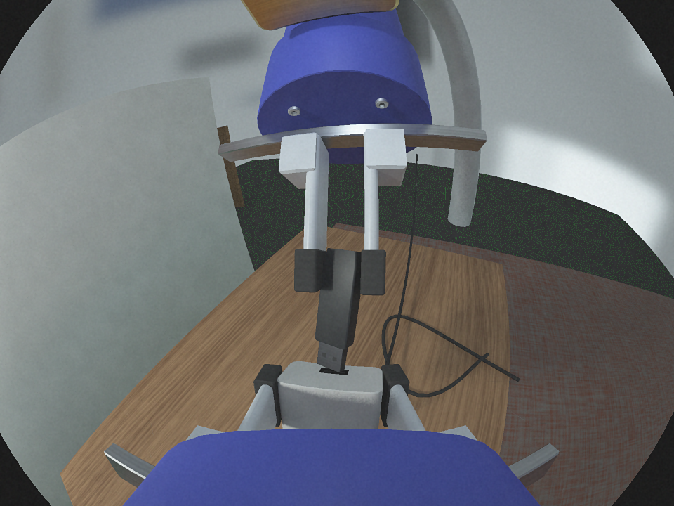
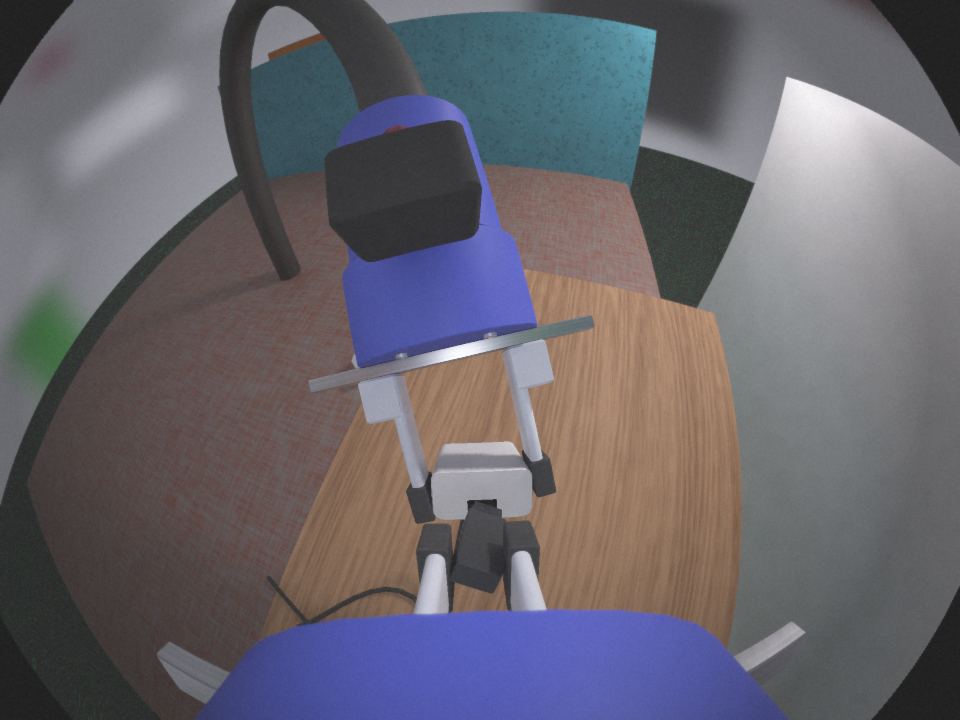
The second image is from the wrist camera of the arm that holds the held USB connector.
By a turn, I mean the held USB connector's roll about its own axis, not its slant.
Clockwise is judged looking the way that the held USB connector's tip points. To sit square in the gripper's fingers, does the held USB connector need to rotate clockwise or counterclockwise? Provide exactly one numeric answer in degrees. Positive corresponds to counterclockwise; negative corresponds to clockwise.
+21
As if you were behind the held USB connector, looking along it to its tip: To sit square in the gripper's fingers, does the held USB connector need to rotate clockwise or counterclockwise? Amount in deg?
21 degrees counterclockwise
